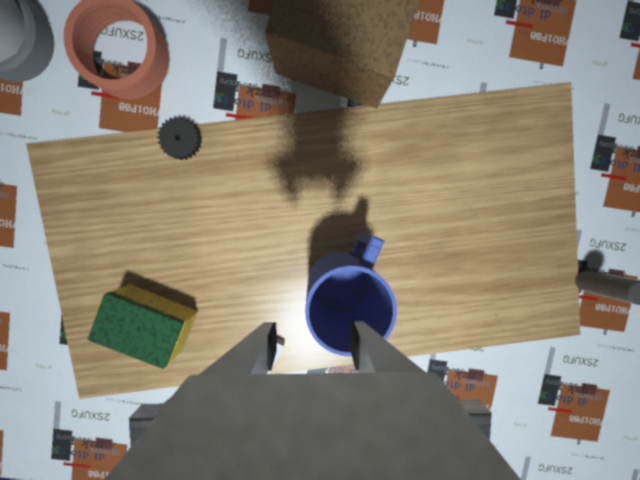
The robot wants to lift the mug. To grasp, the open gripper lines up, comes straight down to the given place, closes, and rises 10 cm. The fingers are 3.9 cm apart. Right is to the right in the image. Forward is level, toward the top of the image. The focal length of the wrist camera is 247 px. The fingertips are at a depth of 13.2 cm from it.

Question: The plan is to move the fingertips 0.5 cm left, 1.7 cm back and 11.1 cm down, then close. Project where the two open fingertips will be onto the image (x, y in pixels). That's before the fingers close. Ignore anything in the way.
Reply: [288, 300] and [328, 300]

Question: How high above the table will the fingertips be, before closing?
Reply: 6.1 cm

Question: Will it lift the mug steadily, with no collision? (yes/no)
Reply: yes
